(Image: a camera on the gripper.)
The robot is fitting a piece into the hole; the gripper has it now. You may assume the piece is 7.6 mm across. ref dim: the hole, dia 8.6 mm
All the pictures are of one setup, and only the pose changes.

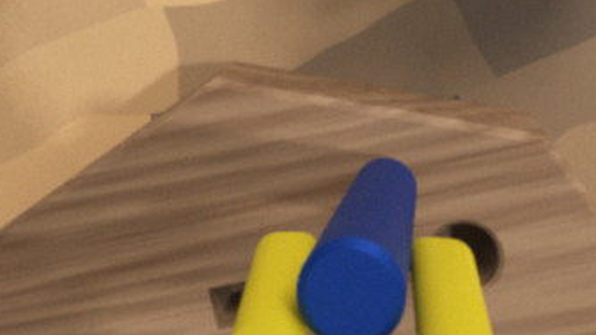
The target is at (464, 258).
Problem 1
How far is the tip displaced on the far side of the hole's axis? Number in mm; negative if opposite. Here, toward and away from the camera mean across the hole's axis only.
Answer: -9.7

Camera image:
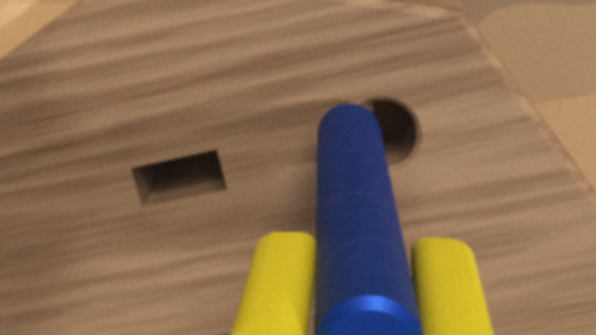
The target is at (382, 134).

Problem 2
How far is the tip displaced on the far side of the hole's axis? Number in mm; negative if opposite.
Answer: -0.8

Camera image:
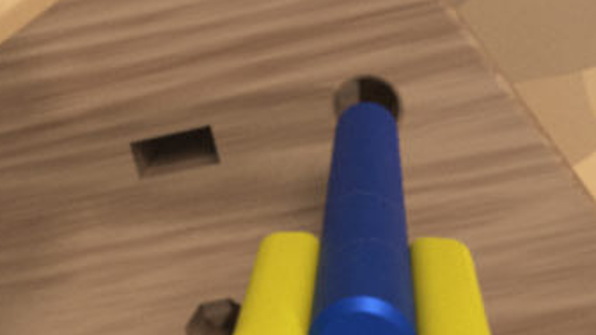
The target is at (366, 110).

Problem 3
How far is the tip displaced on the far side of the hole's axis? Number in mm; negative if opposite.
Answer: 0.0

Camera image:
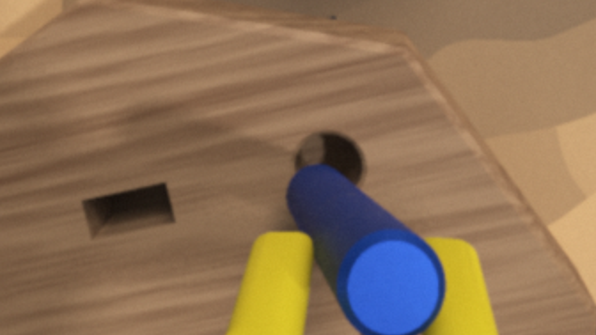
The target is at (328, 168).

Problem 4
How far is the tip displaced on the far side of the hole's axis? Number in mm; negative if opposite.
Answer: 2.4
